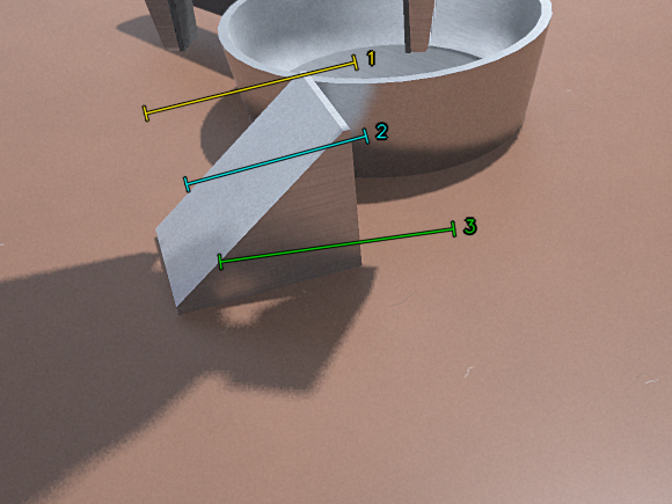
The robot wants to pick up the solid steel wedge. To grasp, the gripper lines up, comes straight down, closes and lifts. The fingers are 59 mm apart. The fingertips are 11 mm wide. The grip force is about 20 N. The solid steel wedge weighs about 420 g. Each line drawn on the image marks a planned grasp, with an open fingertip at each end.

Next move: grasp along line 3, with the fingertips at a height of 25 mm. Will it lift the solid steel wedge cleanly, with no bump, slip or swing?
No
